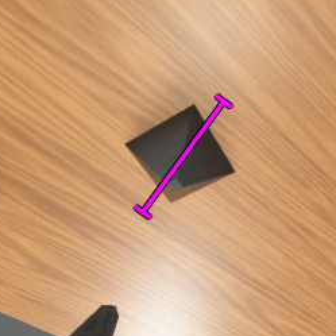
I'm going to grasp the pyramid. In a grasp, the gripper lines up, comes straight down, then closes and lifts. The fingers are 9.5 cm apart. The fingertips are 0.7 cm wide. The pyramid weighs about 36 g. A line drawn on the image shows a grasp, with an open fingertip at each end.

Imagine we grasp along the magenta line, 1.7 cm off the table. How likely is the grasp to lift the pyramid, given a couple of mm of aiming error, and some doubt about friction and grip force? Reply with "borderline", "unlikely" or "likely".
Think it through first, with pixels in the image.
Open fingertips: (142, 212) and (223, 101)
Way in: clear.
The fingers overlap it by 1.8 cm from their tips.
They meet a corner or a slope.
That's too steep for friction to hold.
Answer: unlikely
